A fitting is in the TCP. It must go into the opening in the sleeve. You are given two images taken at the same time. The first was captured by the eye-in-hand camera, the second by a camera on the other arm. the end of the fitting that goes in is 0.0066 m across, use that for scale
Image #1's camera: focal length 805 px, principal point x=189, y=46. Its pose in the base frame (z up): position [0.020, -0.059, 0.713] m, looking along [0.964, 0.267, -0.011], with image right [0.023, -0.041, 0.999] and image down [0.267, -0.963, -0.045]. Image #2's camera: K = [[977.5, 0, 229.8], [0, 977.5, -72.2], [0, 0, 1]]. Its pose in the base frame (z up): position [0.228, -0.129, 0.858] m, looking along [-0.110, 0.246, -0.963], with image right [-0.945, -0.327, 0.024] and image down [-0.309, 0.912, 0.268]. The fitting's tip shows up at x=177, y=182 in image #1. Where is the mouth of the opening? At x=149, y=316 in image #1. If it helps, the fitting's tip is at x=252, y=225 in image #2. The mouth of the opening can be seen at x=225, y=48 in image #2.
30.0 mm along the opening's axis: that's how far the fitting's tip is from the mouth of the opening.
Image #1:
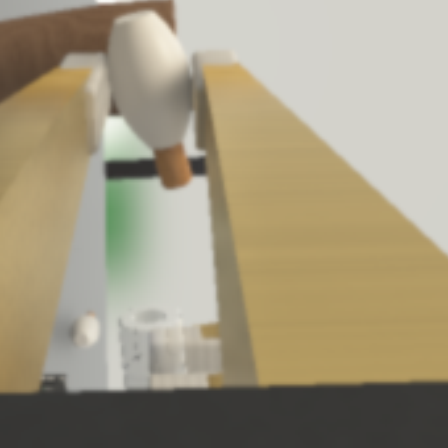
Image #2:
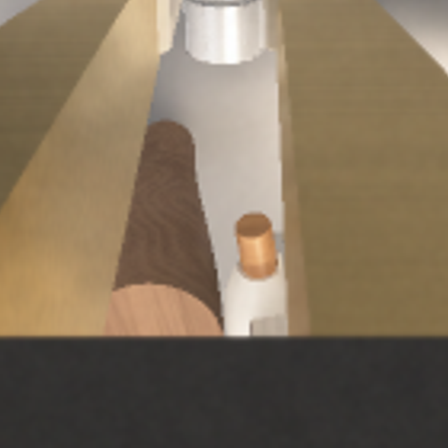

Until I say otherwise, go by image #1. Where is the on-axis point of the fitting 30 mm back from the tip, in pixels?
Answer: x=141, y=46
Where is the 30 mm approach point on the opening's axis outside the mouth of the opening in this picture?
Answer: x=138, y=181
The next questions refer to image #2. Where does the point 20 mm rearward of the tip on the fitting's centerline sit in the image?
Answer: x=267, y=306
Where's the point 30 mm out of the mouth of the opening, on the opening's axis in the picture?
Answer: x=228, y=198
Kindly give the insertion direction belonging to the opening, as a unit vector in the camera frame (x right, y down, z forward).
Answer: [-0.02, -0.95, -0.30]
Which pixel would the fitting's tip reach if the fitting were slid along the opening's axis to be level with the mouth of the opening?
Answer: x=249, y=68
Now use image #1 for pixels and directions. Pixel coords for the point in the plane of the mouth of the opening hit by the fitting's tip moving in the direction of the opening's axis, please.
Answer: x=188, y=321
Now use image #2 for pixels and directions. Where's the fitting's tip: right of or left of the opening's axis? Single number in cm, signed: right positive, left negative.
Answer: 0.4
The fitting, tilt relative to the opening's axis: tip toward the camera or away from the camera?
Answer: Toward
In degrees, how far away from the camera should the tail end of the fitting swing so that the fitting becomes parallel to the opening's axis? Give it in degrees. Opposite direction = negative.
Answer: -9.3
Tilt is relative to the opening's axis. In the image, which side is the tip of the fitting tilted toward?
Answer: Left
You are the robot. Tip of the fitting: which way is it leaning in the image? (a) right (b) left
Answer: b
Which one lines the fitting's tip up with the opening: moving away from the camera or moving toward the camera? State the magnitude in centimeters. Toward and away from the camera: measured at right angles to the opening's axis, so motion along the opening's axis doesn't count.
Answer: Away, 0.8 cm
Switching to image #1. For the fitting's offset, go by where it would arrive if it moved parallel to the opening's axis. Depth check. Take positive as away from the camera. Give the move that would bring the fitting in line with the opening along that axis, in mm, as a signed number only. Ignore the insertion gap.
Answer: +5
